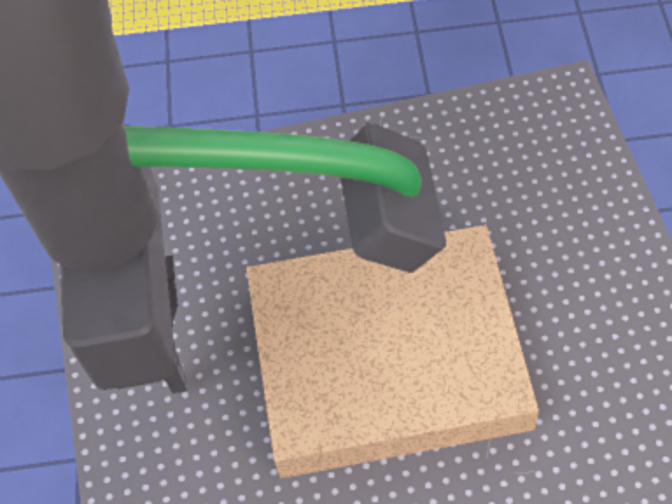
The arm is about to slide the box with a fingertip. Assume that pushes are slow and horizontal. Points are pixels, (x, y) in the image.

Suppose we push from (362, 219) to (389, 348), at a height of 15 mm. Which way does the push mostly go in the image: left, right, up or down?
down

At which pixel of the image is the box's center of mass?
(387, 346)

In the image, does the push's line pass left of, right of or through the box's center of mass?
Through it

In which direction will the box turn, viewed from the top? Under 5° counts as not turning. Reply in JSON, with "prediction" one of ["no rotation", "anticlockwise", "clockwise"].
{"prediction": "no rotation"}
